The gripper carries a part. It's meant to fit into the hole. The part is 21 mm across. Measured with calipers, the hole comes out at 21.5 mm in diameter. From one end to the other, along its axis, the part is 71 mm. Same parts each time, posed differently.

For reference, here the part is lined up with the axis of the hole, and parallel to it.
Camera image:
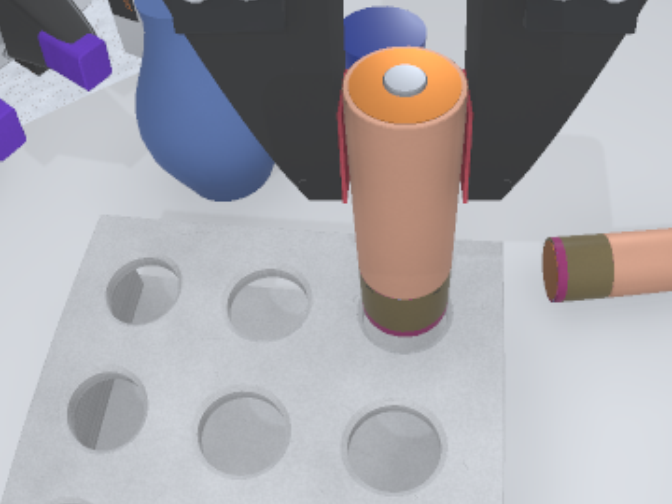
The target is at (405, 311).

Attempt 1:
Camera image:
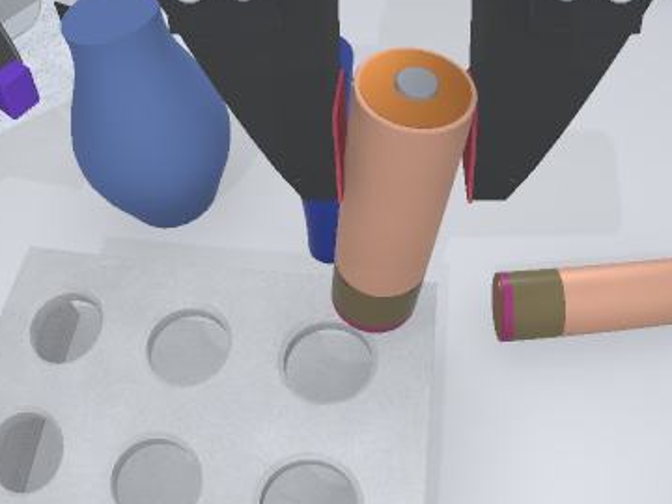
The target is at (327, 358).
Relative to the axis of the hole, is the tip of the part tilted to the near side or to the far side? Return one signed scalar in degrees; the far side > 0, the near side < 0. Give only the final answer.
2
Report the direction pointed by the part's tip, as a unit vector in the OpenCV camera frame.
[-0.14, 0.65, 0.75]
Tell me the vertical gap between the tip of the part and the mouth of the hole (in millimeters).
3 mm

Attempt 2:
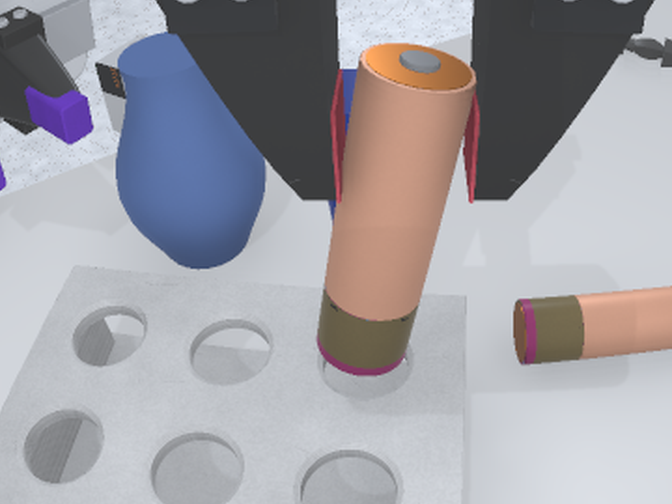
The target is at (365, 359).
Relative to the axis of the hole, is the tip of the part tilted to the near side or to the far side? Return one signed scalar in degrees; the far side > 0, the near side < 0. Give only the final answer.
-5
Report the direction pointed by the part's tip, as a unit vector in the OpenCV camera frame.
[-0.18, 0.84, 0.51]
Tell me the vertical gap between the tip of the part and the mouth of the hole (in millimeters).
13 mm
